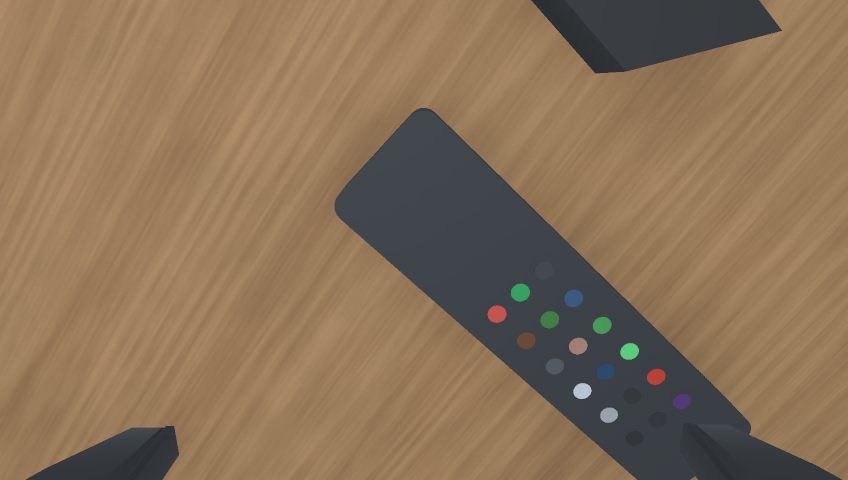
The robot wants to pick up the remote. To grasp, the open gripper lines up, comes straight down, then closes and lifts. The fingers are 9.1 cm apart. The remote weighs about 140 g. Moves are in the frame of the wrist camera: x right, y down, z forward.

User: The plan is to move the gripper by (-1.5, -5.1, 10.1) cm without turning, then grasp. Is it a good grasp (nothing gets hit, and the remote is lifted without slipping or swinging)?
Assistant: No.

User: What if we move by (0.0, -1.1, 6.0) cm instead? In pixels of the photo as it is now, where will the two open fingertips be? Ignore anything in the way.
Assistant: (274, 325) and (579, 323)

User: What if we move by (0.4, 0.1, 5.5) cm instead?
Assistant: (282, 370) and (598, 368)

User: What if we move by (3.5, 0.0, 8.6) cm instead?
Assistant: (396, 343) and (657, 342)

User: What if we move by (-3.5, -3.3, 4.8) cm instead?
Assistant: (134, 252) and (464, 250)
